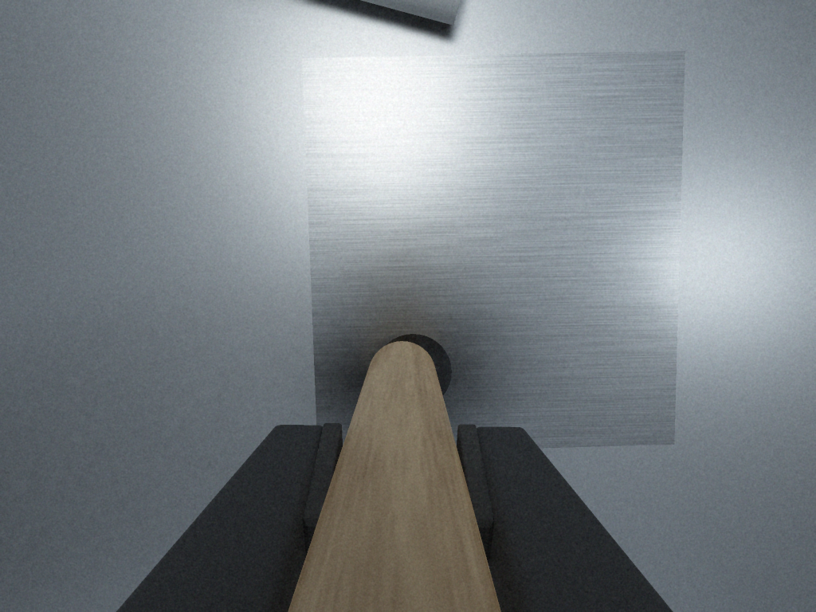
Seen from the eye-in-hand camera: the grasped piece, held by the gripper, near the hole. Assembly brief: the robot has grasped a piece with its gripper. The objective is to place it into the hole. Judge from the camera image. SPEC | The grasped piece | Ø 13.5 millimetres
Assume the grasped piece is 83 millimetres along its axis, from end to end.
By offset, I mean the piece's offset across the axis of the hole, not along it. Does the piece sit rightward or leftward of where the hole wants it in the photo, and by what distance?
Leftward, 2.3 mm
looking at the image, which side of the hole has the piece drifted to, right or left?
left
